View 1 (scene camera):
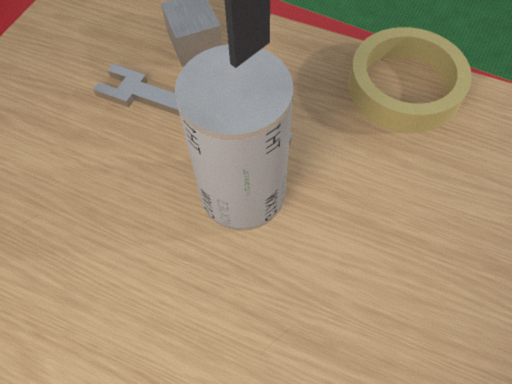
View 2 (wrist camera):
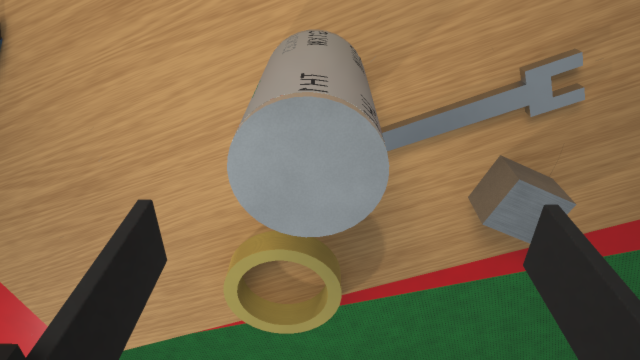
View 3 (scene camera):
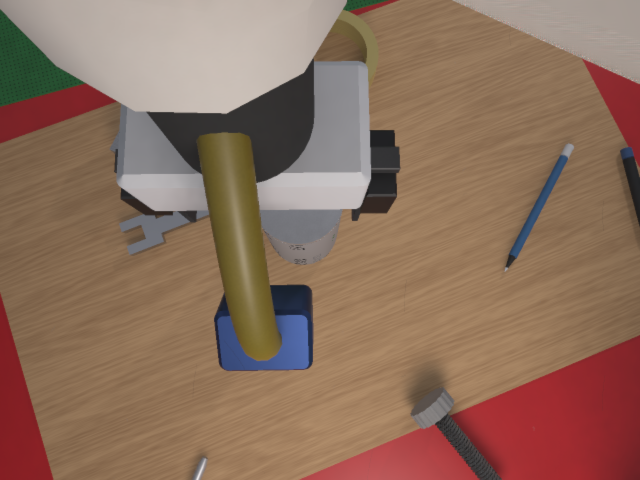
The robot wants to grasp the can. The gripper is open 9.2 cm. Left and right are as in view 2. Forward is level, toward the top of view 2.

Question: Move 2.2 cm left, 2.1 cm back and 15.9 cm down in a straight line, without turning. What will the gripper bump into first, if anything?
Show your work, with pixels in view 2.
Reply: Path of the gripper's tip: [345, 232] to [298, 96]
Height above the table: 18.5 cm to 2.7 cm
After 14.5 cm, the body of the gripper hits the can at [387, 182].
Answer: The can
